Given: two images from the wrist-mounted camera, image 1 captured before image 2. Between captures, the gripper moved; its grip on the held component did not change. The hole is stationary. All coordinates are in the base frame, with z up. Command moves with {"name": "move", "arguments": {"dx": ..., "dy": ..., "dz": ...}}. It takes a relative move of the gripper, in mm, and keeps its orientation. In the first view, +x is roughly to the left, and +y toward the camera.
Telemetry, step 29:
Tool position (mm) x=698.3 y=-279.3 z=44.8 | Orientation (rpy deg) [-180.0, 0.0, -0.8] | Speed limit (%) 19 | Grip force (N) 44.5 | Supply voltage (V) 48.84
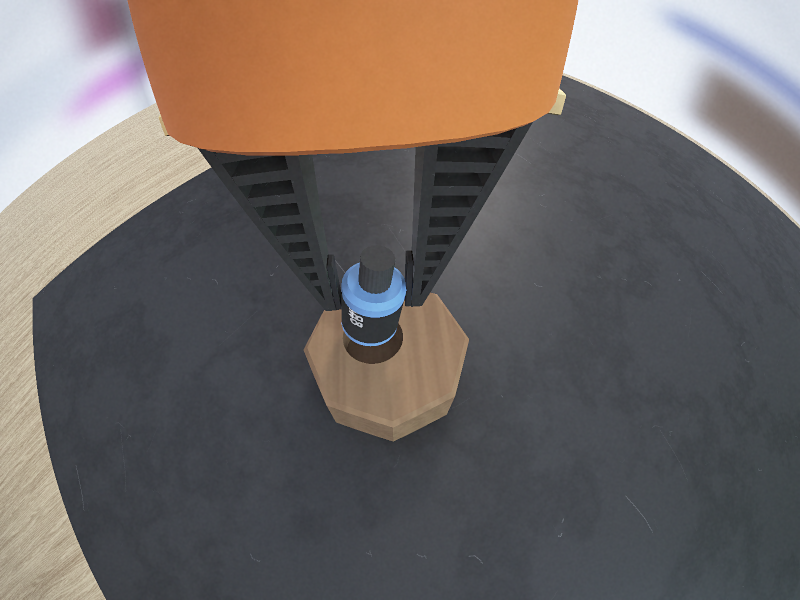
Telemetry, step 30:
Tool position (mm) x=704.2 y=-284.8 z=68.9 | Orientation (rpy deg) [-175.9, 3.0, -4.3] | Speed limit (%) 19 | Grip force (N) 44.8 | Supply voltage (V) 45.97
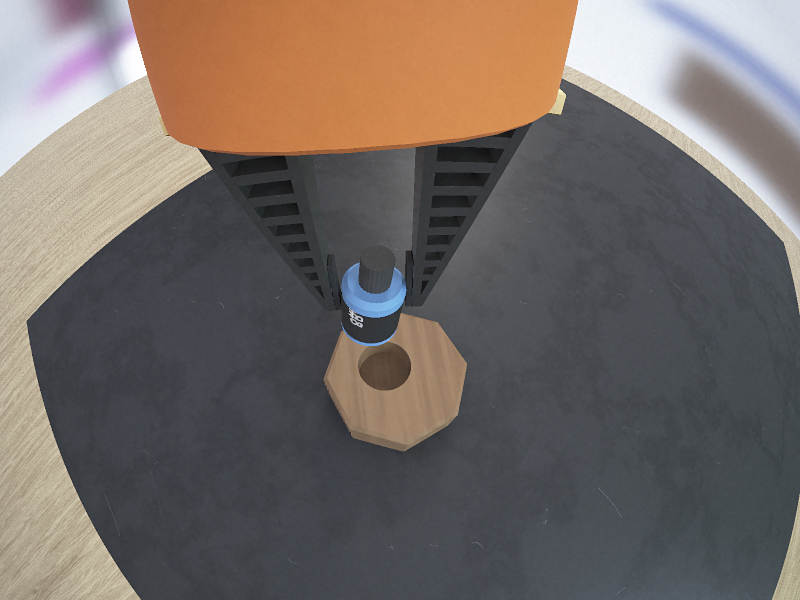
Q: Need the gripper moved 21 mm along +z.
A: {"name": "move", "arguments": {"dx": 0.0, "dy": 0.0, "dz": 21.0}}
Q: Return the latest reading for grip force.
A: 44.8 N
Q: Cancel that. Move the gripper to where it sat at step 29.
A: {"name": "move", "arguments": {"dx": -5.9, "dy": 5.5, "dz": -24.1}}
